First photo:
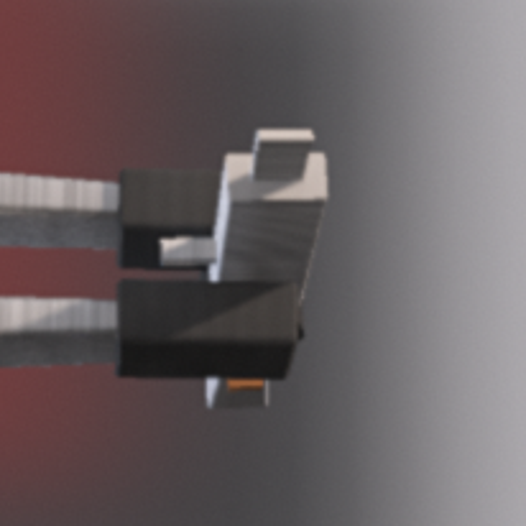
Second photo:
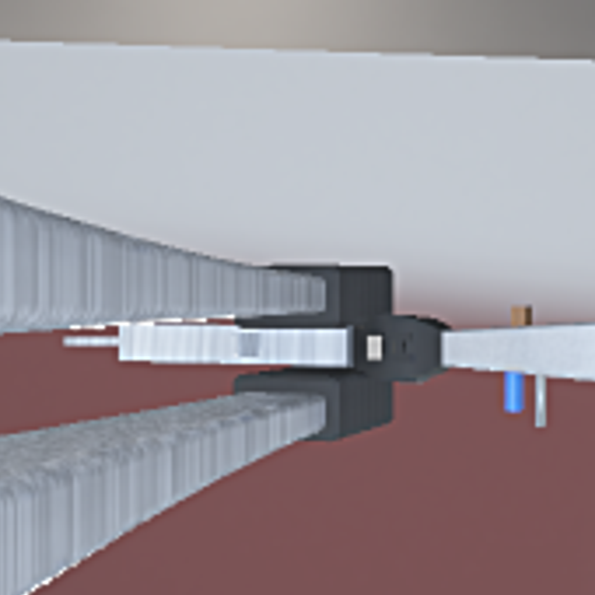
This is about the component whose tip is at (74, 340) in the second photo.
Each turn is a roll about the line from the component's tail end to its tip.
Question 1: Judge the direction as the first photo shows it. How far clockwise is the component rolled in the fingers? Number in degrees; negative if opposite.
-3
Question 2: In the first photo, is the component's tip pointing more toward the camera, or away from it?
toward
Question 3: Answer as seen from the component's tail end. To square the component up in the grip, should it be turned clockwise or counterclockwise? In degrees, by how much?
3° counterclockwise
